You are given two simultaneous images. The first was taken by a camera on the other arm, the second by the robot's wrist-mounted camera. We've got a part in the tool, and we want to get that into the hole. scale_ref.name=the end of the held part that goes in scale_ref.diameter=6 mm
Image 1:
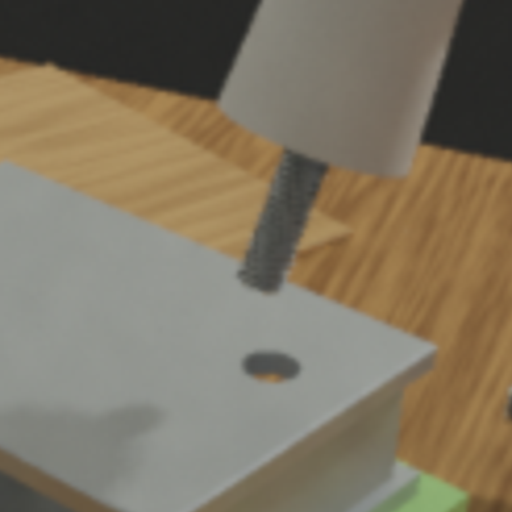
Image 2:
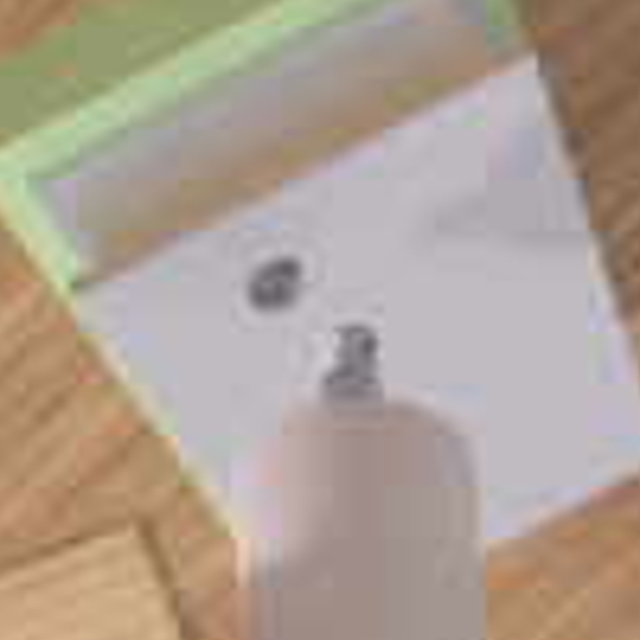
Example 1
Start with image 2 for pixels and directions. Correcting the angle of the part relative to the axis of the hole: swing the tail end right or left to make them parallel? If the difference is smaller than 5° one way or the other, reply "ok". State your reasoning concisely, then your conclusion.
Tip at (350, 343)
30 mm back along its center line: (359, 569)
If it were straight, that would be at (462, 551)
The difference has a component of 99.5 px left
At about 10.88 px/mm, that's 99.5 / 10.88 = 9.1 mm
Its tail end leans asin(9.1 / 30) = 18° that way, so its tip points right
So: right
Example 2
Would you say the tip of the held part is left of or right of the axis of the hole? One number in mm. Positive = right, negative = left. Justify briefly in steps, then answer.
Tip at (350, 343), hole at (278, 285)
Gap along the axis ≈ 12.5 mm
Pushed straight in, it lands at (310, 270)
Its miss has a component of 35.4 px right
Scale that way ≈ 9.16 px/mm
Offset = 35.4 / 9.16 = 3.9 mm
So: 3.9
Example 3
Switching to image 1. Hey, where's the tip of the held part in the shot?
(258, 286)
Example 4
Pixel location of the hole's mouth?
(270, 366)
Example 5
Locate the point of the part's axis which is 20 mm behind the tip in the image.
(316, 130)
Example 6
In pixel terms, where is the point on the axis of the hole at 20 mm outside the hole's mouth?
(284, 219)
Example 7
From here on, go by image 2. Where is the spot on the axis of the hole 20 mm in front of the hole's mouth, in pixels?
(341, 407)
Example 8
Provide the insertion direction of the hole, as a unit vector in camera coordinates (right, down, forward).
[-0.36, -0.66, 0.66]
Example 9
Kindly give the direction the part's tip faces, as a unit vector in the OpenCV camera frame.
[-0.04, -0.71, 0.70]
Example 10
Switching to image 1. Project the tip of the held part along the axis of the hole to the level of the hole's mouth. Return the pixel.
(250, 377)
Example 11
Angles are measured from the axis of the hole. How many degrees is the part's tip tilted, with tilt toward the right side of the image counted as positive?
-15°
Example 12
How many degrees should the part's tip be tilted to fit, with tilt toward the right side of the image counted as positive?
15°
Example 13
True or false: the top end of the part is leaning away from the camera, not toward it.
True
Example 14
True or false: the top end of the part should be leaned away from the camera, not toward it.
False
